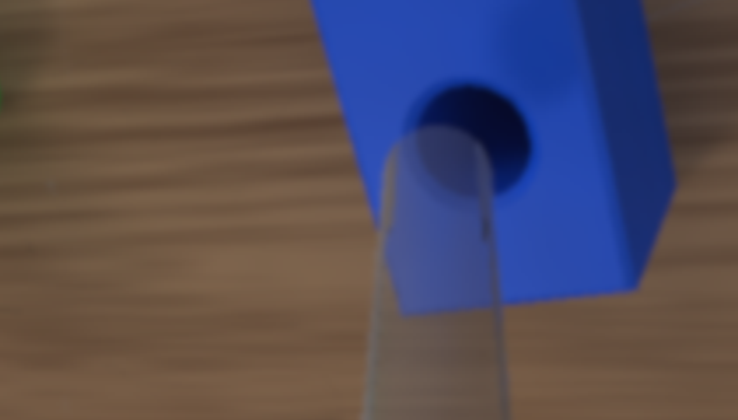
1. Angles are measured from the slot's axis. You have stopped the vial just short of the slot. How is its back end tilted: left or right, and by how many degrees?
Right, 17°

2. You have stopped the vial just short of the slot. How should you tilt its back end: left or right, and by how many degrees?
Left, 17°

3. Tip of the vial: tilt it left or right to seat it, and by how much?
Right by 17°

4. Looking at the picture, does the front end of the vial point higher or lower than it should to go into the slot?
higher

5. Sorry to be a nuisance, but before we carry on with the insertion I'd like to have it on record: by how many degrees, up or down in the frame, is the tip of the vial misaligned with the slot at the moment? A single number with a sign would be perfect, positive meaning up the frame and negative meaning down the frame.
+2°

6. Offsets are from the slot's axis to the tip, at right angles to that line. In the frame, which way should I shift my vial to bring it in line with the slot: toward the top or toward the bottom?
bottom

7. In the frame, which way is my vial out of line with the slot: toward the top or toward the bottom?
top

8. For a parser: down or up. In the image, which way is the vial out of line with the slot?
up
